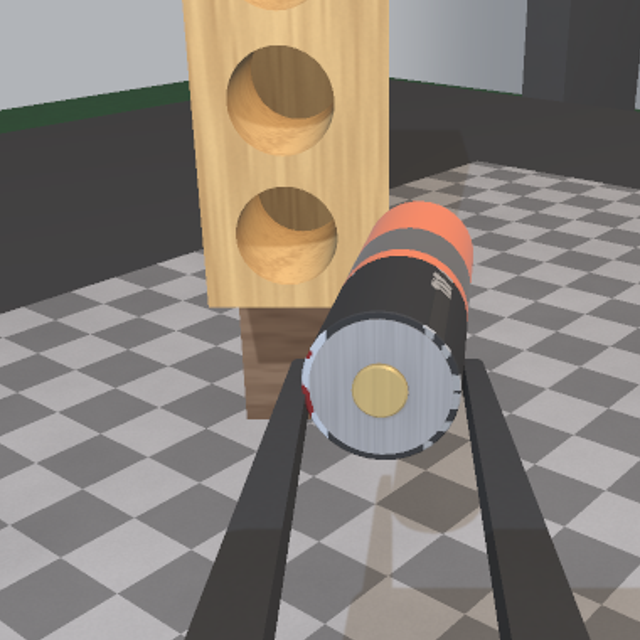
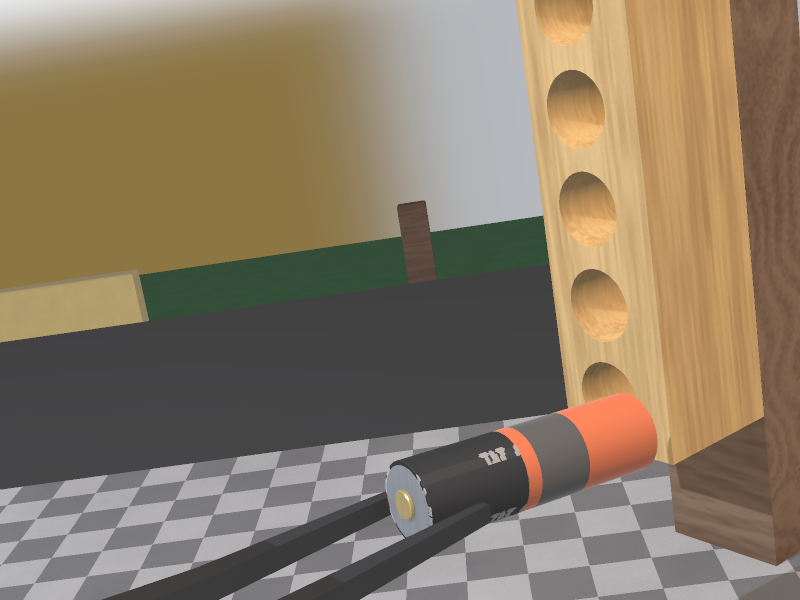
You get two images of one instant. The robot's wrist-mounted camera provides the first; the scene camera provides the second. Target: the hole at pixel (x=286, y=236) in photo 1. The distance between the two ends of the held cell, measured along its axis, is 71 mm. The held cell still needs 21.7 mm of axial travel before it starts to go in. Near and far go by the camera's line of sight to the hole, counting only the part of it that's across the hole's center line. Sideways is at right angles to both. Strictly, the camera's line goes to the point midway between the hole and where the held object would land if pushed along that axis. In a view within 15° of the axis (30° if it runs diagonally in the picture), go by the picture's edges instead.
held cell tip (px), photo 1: (419, 254)
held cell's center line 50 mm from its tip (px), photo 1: (395, 338)
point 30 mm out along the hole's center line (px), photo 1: (272, 284)
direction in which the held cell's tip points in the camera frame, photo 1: [0.10, -0.37, 0.92]
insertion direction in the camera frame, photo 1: [0.00, -0.44, 0.90]
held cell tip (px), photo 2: (630, 430)
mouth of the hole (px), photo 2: (609, 397)
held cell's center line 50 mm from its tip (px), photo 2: (476, 481)
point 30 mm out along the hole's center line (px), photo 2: (536, 431)
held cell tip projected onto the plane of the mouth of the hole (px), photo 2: (683, 404)
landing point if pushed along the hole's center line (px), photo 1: (416, 222)
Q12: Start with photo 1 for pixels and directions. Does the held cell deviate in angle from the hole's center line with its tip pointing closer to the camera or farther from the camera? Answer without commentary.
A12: farther
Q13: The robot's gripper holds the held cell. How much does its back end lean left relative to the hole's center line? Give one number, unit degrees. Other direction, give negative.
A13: 6
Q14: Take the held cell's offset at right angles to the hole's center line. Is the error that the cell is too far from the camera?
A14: No
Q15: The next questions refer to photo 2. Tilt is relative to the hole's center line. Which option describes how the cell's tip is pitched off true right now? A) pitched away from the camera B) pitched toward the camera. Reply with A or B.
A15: B
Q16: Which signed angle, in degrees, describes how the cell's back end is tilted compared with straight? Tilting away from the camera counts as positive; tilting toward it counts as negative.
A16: +3°
